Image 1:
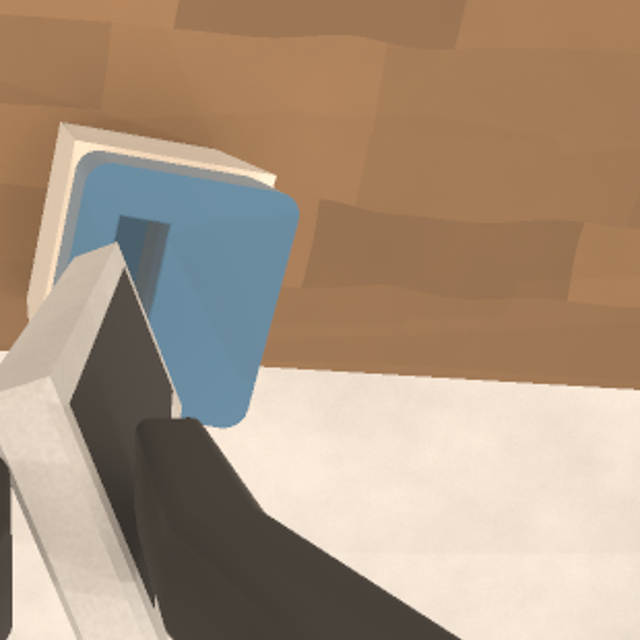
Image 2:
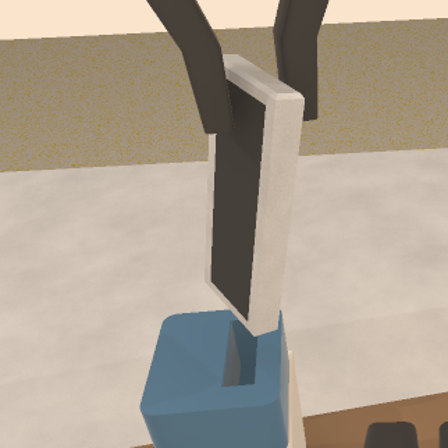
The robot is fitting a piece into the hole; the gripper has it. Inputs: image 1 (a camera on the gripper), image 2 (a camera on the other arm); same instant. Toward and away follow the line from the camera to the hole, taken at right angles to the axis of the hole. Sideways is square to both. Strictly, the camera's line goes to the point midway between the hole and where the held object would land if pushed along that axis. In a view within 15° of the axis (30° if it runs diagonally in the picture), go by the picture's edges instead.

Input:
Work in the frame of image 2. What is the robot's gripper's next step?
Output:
Tilt the piece's back end 12.3° to the left, pivoting on its tip. Turn it 32.9° clockwise, as seen from its back end. Move the piece 3 mm to the left. Then push it straight in.
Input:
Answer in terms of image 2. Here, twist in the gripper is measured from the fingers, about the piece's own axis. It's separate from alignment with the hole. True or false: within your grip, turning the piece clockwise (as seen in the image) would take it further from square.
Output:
False
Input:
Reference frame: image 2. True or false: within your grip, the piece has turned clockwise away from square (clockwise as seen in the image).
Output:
False
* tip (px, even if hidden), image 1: (128, 330)
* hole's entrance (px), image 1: (127, 302)
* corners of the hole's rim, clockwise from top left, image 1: (120, 216), (170, 224), (133, 384), (86, 376)
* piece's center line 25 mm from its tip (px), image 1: (119, 363)
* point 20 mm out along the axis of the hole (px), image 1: (138, 325)
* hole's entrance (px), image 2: (241, 349)
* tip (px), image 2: (239, 307)
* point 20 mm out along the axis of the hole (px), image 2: (234, 313)
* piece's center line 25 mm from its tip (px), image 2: (243, 256)
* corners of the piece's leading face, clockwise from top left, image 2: (209, 285), (225, 281), (272, 331), (255, 336)
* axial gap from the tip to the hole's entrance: 23 mm
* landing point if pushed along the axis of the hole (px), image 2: (247, 347)
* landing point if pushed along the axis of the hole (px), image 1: (117, 303)
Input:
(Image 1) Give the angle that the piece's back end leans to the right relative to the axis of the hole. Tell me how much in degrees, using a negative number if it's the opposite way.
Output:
-10.6
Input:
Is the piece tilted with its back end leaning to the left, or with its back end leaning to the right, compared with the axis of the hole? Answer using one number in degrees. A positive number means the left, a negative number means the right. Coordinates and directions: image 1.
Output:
+10.6
